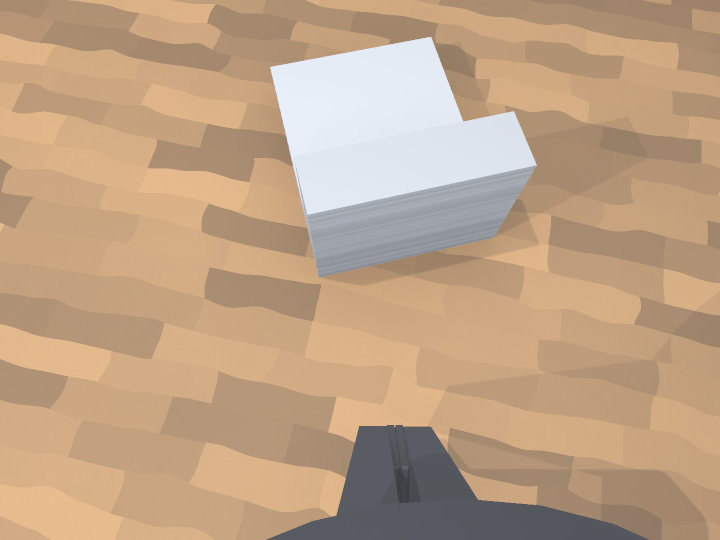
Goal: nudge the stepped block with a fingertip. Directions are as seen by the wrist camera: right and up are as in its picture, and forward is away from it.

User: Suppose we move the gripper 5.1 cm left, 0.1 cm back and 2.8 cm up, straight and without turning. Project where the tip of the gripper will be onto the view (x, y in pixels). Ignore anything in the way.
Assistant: (192, 332)

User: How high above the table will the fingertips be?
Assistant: 2.9 cm

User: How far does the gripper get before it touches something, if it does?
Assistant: All the way

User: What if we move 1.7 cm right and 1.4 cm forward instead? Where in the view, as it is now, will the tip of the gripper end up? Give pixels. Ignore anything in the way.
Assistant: (450, 427)
